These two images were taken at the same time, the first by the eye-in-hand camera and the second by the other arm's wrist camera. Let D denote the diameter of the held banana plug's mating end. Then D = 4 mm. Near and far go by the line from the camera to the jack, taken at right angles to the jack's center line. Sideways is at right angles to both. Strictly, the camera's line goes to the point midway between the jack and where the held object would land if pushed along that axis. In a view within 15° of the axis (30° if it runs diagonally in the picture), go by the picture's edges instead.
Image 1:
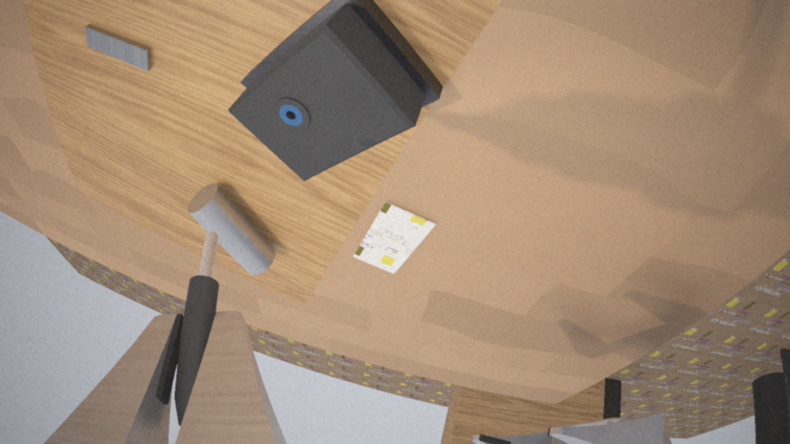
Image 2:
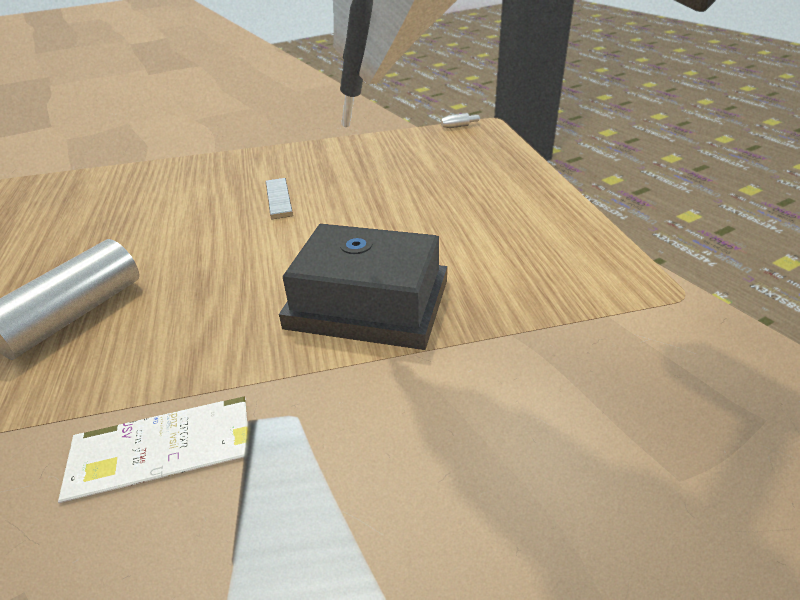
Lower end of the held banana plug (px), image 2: (345, 125)

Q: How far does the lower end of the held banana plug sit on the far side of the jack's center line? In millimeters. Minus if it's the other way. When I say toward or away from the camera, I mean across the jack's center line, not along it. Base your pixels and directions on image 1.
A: -0.6
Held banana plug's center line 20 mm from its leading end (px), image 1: (203, 289)
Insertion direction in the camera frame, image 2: [0.04, 0.78, 0.62]
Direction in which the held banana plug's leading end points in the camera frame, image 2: [-0.19, 0.57, 0.80]
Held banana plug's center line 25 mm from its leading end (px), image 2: (352, 75)
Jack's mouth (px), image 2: (356, 243)
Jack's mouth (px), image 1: (290, 115)
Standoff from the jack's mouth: 62.1 mm
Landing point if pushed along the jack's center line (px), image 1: (290, 113)

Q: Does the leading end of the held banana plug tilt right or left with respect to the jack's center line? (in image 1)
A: Left

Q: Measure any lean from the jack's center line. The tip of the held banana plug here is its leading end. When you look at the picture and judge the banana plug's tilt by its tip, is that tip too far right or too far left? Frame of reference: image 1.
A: The tip is too far left.
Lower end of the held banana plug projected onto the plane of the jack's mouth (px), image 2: (357, 242)
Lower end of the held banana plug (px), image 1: (212, 234)
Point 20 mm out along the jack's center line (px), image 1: (269, 147)

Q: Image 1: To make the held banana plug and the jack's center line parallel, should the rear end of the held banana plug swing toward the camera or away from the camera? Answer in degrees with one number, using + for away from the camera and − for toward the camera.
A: 14

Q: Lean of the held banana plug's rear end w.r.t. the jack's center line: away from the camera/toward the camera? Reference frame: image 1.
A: Toward
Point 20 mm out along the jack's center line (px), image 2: (352, 209)

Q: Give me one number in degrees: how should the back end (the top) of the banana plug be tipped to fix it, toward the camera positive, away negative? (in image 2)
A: -18°

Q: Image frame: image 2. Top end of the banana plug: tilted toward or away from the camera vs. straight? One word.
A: toward
